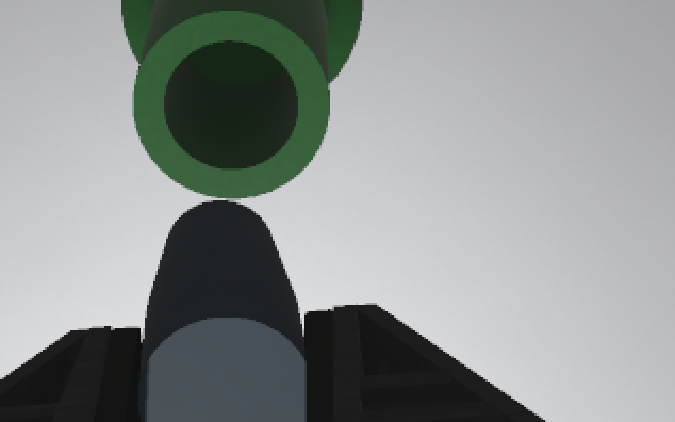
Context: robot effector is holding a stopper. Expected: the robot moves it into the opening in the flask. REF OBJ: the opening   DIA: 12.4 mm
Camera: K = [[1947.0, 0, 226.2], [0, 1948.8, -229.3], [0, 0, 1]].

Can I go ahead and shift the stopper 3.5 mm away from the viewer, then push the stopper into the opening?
No. That move goes the wrong way. Swing the stopper's tail end 4 deg to the left, pivoting on its tip. Move the stopper 3.5 mm toward the viewer. Then push it straight in.
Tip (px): [219, 251]
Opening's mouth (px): [231, 105]
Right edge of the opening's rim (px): [298, 112]
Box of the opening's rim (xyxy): [163, 40, 298, 169]
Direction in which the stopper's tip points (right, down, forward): [-0.02, -0.21, 0.98]
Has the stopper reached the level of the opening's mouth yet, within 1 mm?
No
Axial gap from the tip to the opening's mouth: 23.7 mm
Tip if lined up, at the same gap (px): [220, 209]
